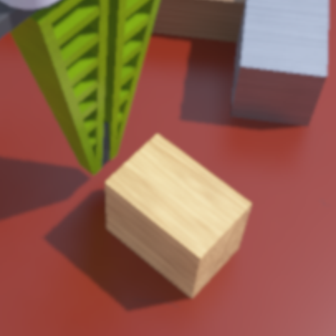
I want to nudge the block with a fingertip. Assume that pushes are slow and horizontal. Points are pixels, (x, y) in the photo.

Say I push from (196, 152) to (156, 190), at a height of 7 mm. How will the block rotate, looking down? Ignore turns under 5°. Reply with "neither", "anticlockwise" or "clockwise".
anticlockwise
